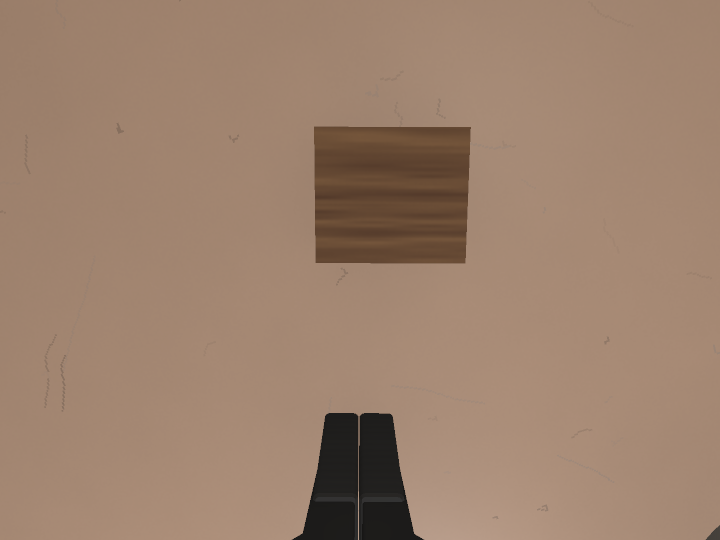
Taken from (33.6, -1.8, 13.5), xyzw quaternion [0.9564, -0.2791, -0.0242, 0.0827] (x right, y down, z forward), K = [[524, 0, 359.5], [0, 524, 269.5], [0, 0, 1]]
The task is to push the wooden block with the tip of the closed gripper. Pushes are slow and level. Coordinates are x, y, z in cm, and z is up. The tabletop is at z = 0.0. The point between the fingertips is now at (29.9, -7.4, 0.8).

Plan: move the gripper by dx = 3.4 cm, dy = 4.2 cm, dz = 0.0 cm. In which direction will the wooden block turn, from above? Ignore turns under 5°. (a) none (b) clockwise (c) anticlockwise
a
